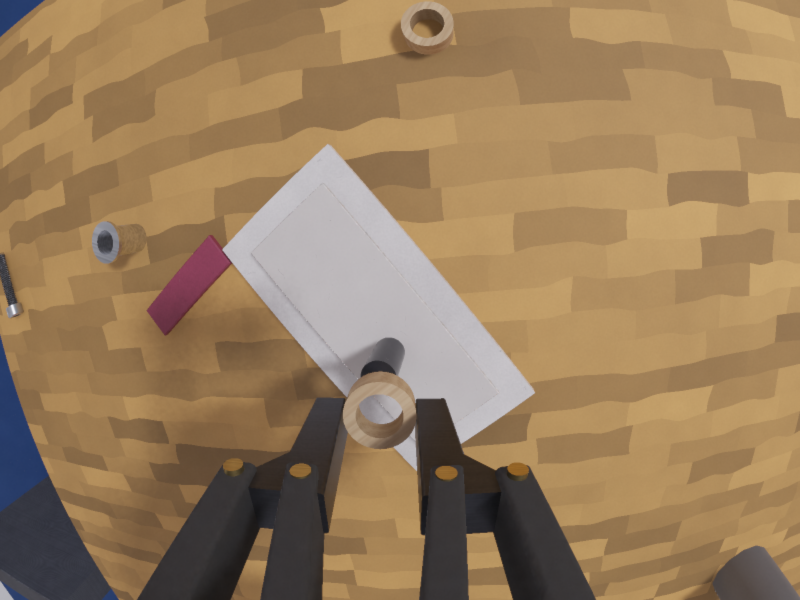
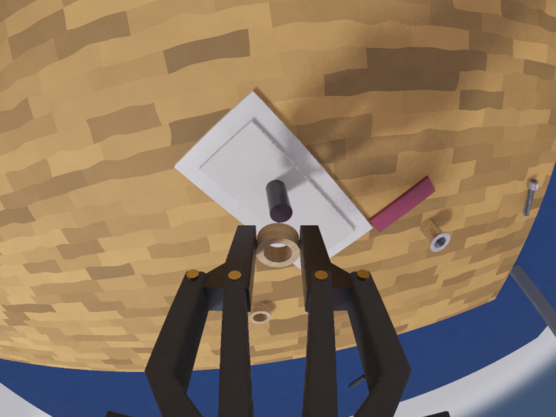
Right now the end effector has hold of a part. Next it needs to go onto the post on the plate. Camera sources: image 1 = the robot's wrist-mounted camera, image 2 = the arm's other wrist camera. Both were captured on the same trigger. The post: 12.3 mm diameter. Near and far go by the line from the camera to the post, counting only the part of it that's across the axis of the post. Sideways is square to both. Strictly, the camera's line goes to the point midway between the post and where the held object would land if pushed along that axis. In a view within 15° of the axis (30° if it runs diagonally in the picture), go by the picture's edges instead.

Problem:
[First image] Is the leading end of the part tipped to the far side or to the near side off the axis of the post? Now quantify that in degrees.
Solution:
7° to the far side
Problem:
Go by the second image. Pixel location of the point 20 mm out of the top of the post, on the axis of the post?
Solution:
(286, 237)
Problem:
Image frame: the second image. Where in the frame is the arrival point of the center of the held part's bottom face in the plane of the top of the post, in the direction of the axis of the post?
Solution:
(273, 214)
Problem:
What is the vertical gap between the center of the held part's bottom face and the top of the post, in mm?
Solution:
19.7
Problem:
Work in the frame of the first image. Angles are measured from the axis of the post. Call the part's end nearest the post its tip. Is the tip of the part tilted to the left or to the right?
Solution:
The tip is tilted to the left.
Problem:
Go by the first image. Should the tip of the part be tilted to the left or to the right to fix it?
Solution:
The tip should be tilted to the right.
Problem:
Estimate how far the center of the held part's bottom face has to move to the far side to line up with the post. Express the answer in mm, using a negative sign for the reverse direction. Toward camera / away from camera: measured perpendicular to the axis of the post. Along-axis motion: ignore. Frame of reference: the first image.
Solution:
1.5
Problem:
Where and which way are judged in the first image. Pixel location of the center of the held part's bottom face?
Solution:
(381, 403)
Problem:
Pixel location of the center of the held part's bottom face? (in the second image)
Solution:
(277, 237)
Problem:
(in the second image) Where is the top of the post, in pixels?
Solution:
(281, 213)
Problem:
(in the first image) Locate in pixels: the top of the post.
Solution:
(378, 377)
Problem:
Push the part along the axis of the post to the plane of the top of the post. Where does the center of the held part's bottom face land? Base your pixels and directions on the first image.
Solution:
(390, 378)
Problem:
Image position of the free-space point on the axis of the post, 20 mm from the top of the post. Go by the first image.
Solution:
(367, 403)
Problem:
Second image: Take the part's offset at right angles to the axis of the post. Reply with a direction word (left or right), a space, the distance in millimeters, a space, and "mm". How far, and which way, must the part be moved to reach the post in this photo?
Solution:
right 4.1 mm
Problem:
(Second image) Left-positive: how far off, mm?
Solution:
4.1 mm
